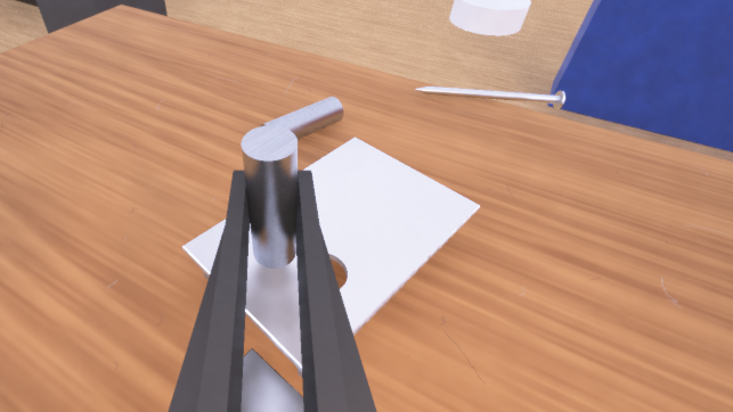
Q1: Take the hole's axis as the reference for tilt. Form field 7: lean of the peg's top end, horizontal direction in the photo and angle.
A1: Left, 2°
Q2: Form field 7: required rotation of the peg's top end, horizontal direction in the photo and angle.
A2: Right, 2°
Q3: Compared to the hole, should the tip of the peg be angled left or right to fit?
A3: Left.
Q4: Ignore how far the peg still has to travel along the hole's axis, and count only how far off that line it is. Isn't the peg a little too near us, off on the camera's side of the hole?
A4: No
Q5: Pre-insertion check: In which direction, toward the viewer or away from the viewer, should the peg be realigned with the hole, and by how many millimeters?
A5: Toward the viewer, 2.0 mm
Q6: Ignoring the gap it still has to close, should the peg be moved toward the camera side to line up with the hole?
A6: Yes
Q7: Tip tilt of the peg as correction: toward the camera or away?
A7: As correction, the tip should be tilted 2° toward the camera.
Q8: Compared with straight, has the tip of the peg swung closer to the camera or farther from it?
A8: farther
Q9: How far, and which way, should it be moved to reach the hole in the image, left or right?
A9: 14.5 mm right
